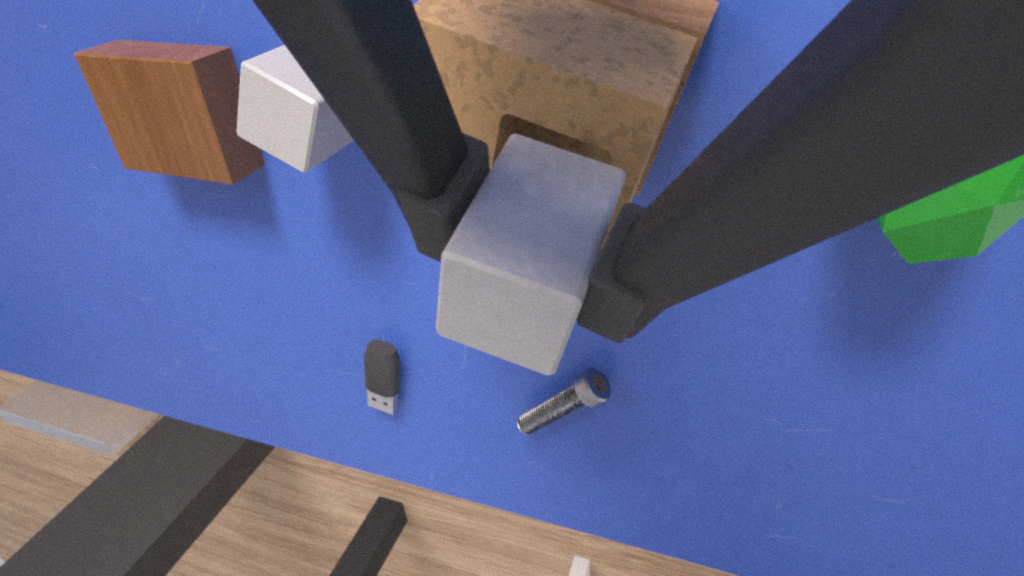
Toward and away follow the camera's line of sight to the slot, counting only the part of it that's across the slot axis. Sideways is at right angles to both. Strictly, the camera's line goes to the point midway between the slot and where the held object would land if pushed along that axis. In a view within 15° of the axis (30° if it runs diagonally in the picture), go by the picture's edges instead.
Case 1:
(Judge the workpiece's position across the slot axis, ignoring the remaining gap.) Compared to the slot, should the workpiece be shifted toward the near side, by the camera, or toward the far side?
Toward the far side, 2 mm.
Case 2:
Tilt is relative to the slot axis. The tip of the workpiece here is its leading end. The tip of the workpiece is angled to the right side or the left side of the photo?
It is angled to the left side.
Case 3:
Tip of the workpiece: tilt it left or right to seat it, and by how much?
Right by 5°
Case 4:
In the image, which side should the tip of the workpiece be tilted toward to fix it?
Right
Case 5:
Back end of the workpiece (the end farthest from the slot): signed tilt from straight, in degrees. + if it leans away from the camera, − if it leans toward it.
4°
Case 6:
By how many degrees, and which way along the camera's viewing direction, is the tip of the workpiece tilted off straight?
4° toward the camera
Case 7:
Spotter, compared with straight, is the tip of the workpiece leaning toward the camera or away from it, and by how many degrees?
Toward the camera, 4°
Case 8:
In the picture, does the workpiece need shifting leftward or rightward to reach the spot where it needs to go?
It needs shifting leftward.
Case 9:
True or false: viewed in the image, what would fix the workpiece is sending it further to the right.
False
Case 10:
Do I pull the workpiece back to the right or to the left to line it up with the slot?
left
